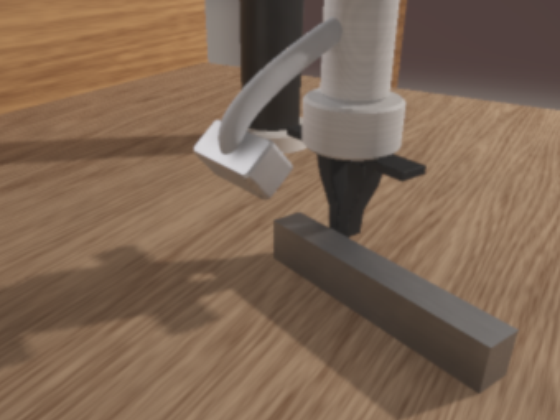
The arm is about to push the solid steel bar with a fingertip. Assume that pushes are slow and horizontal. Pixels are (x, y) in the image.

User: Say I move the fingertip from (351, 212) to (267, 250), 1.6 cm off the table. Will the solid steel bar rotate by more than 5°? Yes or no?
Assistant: Yes
